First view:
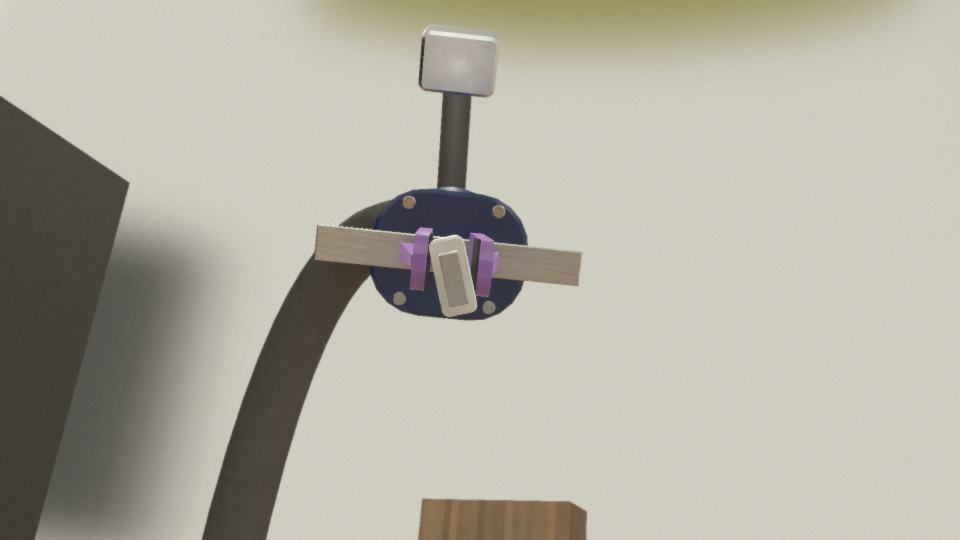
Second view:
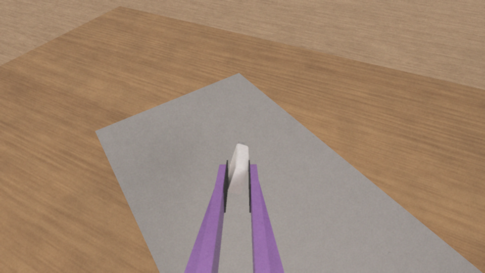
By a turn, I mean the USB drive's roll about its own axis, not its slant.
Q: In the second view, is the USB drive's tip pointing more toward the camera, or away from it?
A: Away

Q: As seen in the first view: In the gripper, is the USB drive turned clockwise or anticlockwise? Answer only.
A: Anticlockwise

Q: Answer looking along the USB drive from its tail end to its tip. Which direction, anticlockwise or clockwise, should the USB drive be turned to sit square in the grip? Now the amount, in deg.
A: Anticlockwise, 18°

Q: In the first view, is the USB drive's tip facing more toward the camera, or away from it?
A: Toward
